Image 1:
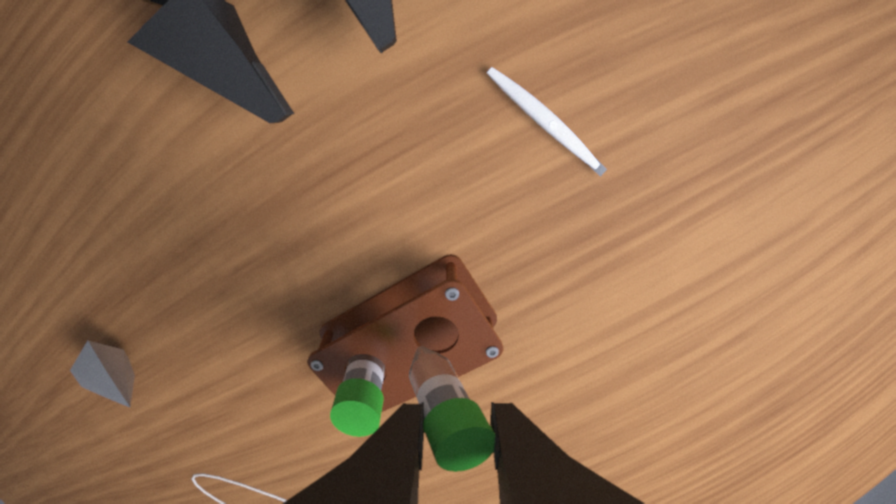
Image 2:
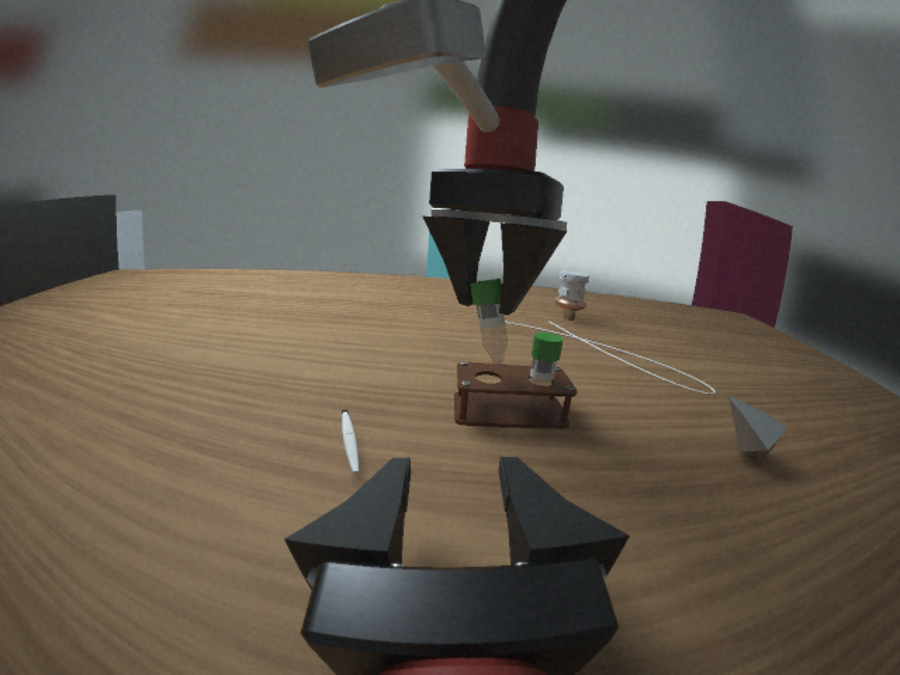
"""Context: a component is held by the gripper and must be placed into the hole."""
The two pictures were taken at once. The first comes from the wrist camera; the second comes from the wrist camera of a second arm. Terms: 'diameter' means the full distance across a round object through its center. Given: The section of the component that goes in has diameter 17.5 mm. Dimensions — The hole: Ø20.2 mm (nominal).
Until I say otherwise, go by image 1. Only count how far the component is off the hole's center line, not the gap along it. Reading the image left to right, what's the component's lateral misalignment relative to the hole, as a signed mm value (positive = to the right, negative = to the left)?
-6 mm
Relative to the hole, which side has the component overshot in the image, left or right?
Left
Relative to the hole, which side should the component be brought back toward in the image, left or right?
Right
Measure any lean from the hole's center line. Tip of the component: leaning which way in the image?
Left
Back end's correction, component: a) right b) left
b
